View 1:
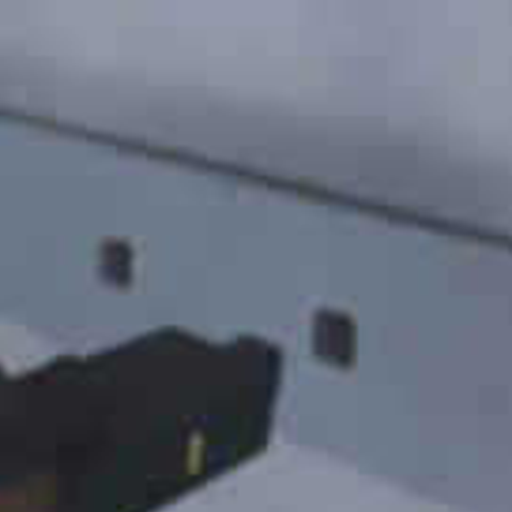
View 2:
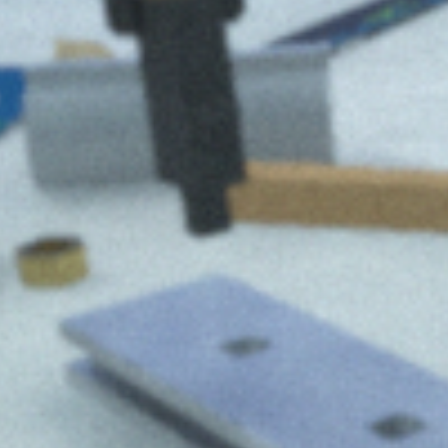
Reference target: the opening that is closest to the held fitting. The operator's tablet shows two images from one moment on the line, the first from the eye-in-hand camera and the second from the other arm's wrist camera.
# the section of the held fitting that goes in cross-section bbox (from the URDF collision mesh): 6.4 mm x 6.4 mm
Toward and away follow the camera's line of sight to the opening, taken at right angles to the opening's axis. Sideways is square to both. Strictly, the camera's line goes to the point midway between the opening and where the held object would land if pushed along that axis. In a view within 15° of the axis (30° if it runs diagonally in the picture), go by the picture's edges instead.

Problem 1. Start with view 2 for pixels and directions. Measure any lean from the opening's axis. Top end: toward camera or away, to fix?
toward

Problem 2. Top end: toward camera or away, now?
away

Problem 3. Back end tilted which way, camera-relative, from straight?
Away from the camera.

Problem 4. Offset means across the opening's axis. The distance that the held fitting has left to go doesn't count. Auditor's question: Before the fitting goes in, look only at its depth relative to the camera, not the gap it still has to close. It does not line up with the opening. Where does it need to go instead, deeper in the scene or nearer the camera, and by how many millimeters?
Nearer the camera, 2.0 mm

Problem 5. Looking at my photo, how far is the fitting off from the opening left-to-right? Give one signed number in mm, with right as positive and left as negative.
-3.7 mm

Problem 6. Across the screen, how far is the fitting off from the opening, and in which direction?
3.7 mm to the left

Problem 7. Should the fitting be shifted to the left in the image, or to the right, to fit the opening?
It should be shifted to the right.

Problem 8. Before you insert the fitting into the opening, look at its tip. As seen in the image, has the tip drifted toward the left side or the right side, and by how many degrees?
The right side, 2 degrees

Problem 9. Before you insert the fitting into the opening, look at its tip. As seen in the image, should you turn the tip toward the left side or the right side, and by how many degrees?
The left side, 2 degrees

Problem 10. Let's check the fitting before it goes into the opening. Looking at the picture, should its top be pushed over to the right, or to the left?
Right
